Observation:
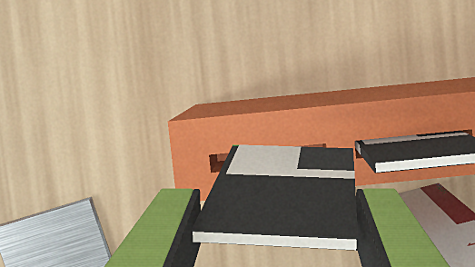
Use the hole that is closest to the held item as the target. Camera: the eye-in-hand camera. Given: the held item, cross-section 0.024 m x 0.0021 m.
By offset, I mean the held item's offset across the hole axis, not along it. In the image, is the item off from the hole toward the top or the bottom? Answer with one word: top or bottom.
top
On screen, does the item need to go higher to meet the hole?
No
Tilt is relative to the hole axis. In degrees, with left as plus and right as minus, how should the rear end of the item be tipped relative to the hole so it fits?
-6°
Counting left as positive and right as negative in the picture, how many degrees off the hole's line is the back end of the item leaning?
6°
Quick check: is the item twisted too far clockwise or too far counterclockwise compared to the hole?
clockwise
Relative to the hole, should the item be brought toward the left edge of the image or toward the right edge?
It should be brought toward the left edge.
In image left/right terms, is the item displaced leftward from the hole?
No
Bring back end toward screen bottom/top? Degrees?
Toward screen top, 13°
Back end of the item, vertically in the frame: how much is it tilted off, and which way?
13°, down
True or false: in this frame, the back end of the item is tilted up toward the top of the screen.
False
